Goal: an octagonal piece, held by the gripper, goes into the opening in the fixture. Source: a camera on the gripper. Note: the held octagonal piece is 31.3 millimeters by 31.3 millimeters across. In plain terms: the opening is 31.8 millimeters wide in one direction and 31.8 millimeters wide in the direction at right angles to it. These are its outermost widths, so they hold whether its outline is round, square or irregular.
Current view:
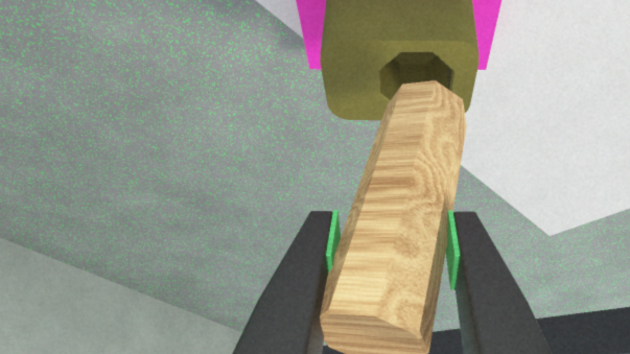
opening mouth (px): [415, 83]
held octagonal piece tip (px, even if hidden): [426, 115]
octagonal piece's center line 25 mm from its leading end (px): [416, 156]
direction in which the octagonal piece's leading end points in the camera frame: [0.20, -0.79, 0.58]
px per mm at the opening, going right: 2.2
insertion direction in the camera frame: [0.00, -0.89, 0.46]
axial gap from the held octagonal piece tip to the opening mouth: 26 mm
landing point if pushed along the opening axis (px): [424, 69]
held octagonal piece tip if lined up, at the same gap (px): [416, 128]
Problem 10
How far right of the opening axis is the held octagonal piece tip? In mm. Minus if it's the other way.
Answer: 4
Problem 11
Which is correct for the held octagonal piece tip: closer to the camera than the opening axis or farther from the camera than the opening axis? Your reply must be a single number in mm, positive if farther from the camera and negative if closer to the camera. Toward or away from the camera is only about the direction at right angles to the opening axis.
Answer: -7
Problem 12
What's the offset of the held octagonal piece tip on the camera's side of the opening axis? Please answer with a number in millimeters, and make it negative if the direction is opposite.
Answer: 7
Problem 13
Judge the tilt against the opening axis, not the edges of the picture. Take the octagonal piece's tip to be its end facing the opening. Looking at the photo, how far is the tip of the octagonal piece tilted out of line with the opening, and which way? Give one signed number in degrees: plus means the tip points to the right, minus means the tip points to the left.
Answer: 11°
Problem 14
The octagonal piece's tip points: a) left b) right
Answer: b
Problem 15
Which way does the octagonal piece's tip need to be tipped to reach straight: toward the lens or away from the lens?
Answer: Toward the lens, by 10°.
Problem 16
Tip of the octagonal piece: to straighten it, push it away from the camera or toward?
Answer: Toward
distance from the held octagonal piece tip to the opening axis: 9 mm
